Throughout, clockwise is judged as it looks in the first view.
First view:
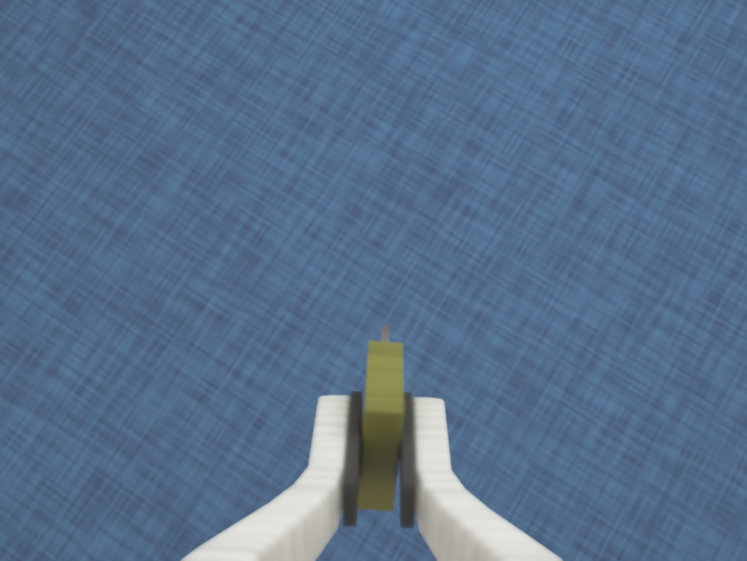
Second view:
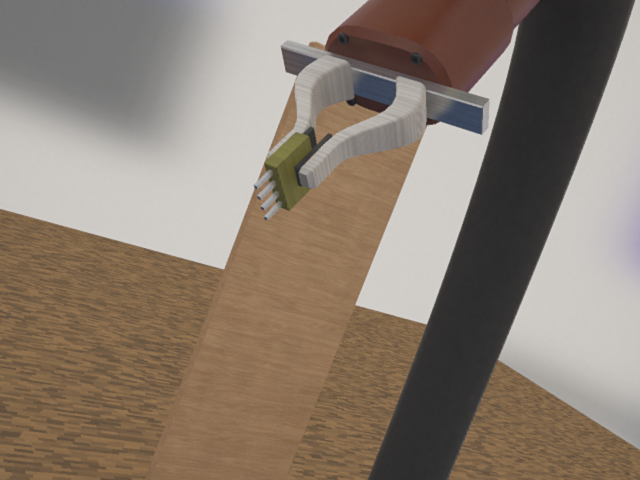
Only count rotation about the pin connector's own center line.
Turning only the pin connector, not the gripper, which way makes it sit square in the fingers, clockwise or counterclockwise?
counterclockwise
